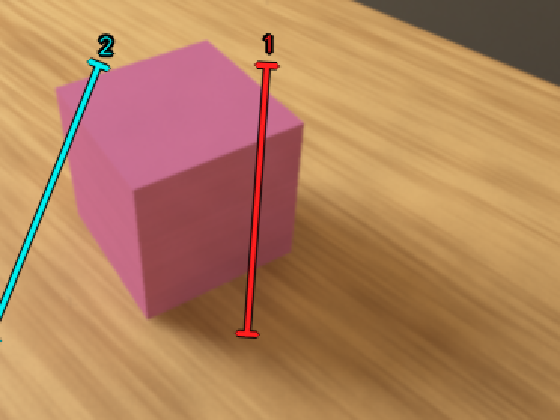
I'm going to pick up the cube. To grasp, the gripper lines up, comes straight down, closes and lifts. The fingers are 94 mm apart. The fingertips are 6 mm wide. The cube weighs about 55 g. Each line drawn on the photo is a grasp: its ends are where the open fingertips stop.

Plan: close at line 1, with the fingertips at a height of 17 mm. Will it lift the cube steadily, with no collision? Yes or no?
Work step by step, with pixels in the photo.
Open fingertips: (247, 333) and (267, 65)
Way in: clear.
The fingers overlap it by 22 mm from their tips.
They meet a corner or a slope.
That's too steep for friction to hold.
Answer: No
